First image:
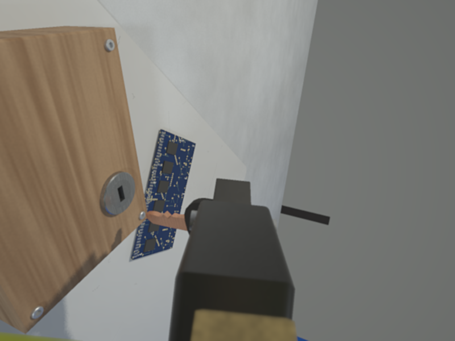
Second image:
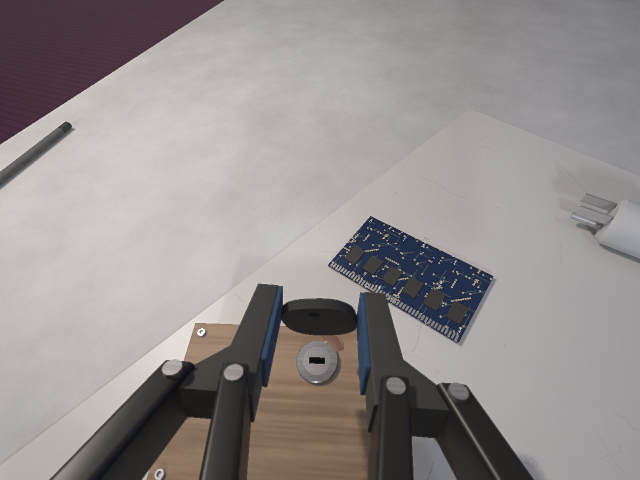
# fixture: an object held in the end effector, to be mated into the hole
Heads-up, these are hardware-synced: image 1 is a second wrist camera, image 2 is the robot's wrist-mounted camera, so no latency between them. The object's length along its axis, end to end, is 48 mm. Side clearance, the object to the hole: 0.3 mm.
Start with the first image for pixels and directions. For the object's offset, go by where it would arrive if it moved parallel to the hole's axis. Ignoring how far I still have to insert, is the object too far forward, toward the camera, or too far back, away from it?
It's too far back.
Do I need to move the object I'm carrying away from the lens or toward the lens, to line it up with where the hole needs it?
I need to move it toward the lens.
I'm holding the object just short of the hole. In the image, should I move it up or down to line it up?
up
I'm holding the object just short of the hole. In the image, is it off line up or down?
down
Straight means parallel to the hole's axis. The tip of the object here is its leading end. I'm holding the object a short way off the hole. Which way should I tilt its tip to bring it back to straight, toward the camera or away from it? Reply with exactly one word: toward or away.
toward
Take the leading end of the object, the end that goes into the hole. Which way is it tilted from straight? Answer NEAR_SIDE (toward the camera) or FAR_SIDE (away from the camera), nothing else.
FAR_SIDE
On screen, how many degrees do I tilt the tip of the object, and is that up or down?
3.9°, up
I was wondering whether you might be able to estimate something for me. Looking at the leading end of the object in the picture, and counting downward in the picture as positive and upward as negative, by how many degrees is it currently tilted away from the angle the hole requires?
+3.9°
